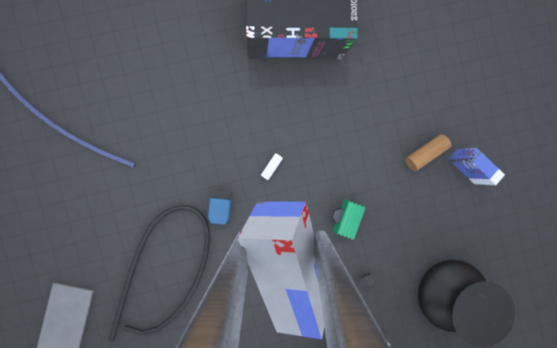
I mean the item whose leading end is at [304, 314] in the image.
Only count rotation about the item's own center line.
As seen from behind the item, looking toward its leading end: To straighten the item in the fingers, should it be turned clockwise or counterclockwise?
Counterclockwise

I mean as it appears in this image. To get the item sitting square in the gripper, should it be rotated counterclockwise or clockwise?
Counterclockwise
